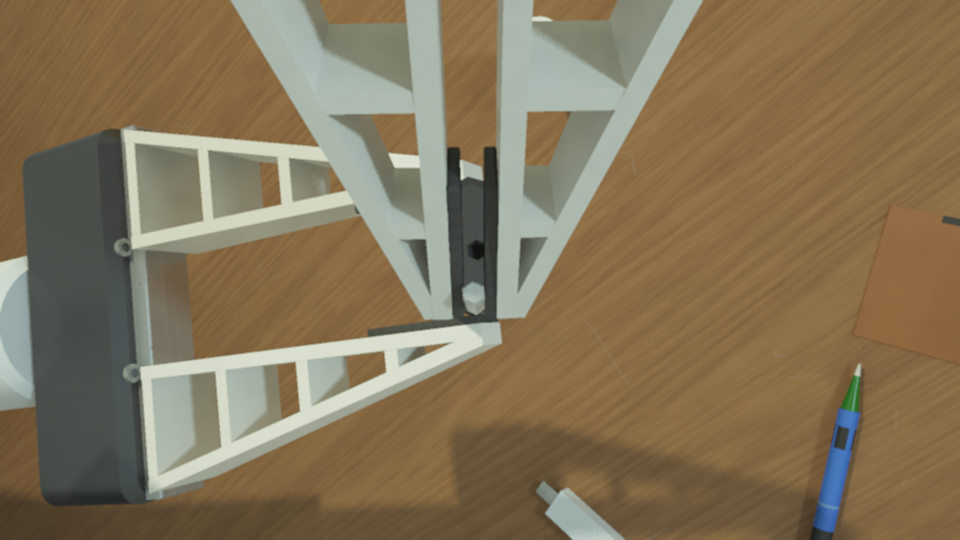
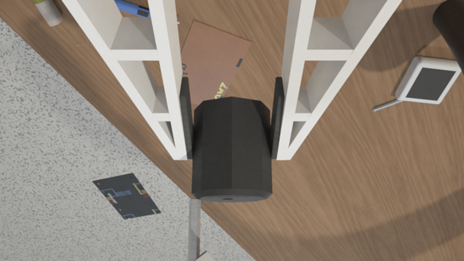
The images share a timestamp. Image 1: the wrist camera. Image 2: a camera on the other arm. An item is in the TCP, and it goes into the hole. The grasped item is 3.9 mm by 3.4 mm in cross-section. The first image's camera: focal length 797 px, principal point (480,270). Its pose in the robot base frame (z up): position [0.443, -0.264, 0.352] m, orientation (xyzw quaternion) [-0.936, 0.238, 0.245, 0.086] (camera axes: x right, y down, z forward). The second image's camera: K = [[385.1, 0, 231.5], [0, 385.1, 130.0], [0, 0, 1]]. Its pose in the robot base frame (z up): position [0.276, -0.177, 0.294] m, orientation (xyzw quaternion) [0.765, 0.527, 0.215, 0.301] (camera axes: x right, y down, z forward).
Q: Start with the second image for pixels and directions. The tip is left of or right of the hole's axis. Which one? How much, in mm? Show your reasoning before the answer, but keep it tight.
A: Tip at (195,199), hole at (227,199)
Gap along the axis ≈ 0.2 mm
Pushed straight in, it lands at (195,198)
Its miss has a component of 32.4 px left
Scale that way ≈ 2.92 px/mm
Offset = 32.4 / 2.92 = 11.1 mm
So: 11.1 mm left

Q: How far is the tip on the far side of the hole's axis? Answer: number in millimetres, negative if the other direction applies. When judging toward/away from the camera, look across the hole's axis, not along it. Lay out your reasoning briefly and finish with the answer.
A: Tip at (195,199), hole at (227,199)
Gap along the axis ≈ 0.2 mm
Pushed straight in, it lands at (195,198)
Its miss has a component of 0.3 px closer to the camera
Scale that way ≈ 0.31 px/mm
Offset = 0.3 / 0.31 = 1.0 mm
So: -1.0
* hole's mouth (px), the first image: (476,249)
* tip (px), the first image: (475,305)
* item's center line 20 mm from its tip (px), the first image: (474,298)
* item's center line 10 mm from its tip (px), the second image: (194,229)
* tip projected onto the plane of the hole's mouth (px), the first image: (475,305)

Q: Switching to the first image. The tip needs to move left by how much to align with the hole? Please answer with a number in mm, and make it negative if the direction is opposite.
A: -0.3
